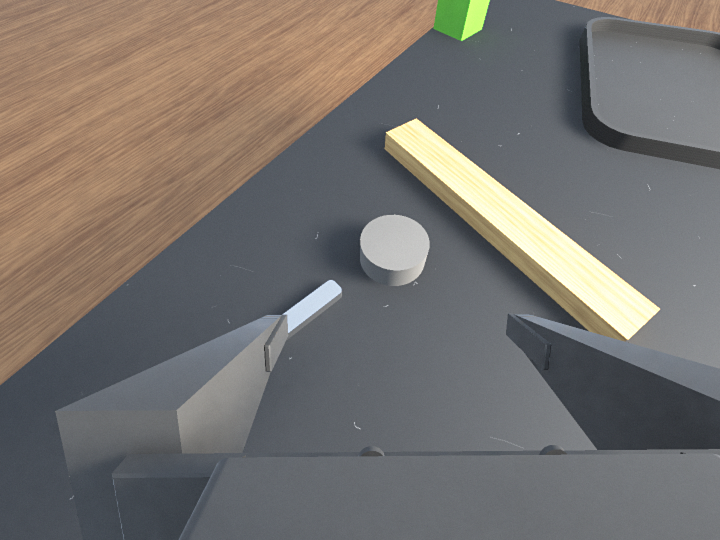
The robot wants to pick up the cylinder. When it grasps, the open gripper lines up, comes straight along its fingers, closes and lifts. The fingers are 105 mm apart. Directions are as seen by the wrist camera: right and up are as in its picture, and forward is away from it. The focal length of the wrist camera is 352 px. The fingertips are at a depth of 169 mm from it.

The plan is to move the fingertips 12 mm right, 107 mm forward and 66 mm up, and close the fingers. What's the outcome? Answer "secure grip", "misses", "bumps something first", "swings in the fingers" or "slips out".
misses
